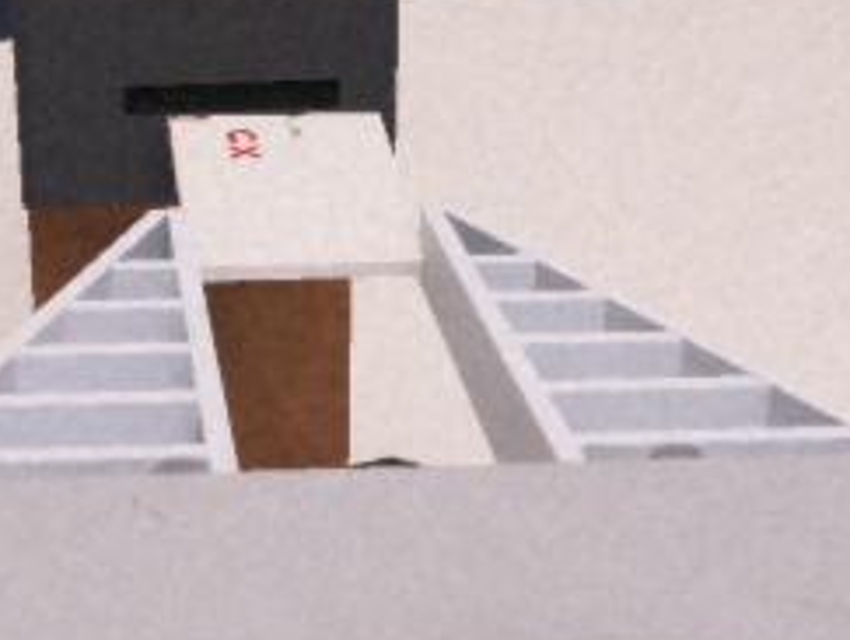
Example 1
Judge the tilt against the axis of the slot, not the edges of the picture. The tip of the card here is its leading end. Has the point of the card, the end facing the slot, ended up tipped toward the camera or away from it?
Toward the camera
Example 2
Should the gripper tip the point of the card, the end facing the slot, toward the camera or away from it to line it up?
Away from it
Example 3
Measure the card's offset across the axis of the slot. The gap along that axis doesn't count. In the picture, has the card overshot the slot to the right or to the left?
It has overshot to the right.
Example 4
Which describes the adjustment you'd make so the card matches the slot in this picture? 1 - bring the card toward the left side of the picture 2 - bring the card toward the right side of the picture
1
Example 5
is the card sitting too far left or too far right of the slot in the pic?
too far right
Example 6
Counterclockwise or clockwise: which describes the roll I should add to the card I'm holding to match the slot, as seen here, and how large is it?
Counterclockwise, 1.7°.
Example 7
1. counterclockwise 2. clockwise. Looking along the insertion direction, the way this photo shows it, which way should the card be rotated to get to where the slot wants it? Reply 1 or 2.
1
